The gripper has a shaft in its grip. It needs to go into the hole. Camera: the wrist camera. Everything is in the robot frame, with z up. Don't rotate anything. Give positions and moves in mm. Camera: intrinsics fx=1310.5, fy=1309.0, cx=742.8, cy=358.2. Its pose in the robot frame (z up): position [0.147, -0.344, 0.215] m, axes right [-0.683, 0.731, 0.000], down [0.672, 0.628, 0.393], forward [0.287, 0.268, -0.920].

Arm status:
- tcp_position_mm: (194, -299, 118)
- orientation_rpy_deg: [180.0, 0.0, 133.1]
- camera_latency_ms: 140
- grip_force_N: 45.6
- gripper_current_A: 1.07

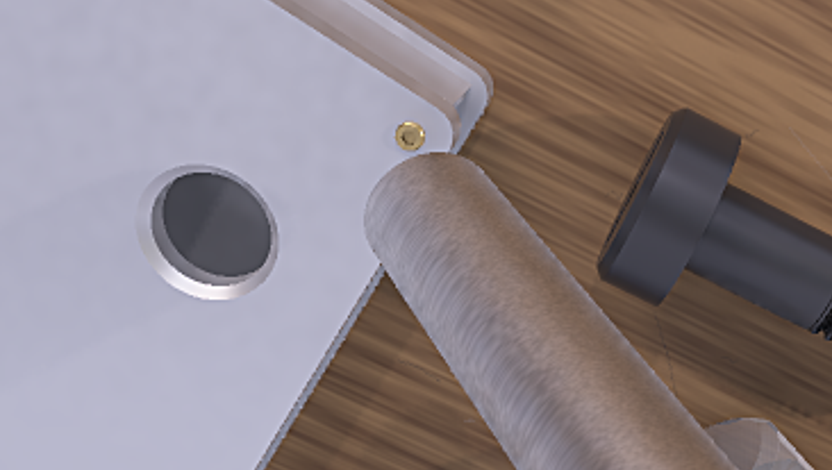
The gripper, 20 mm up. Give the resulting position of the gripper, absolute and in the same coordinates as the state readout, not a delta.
(194, -299, 138)
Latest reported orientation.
[180.0, 0.0, 133.1]
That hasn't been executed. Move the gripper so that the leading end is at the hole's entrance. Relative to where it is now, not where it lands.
(33, -21, -21)
